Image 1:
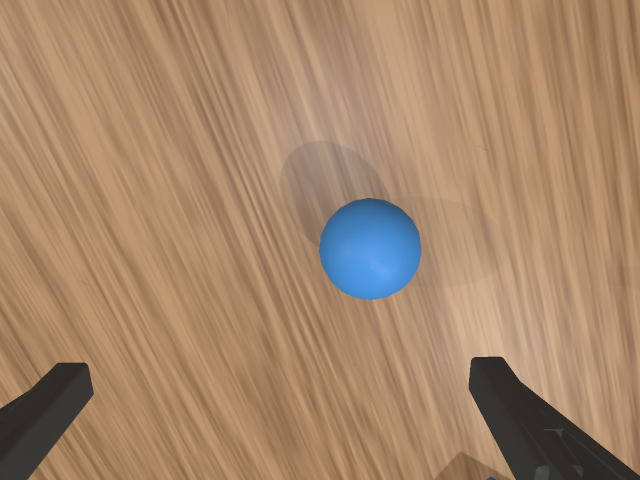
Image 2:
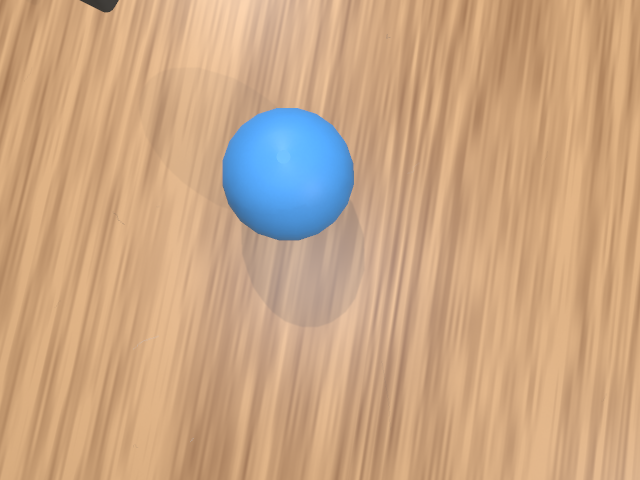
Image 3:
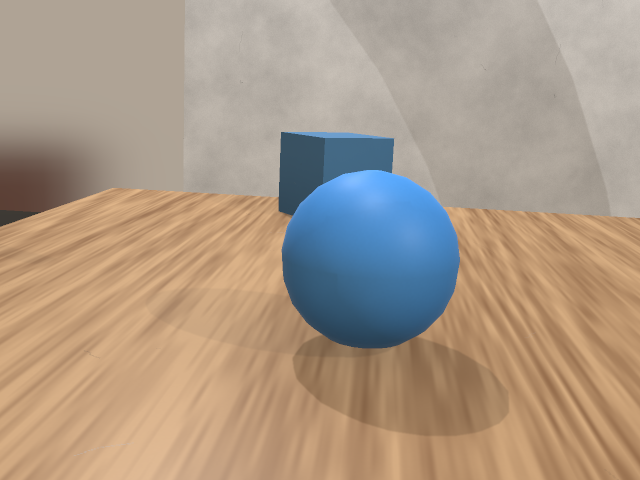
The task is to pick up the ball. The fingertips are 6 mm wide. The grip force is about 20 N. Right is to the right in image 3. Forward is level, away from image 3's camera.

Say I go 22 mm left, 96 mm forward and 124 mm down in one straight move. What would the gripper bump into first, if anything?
Nothing
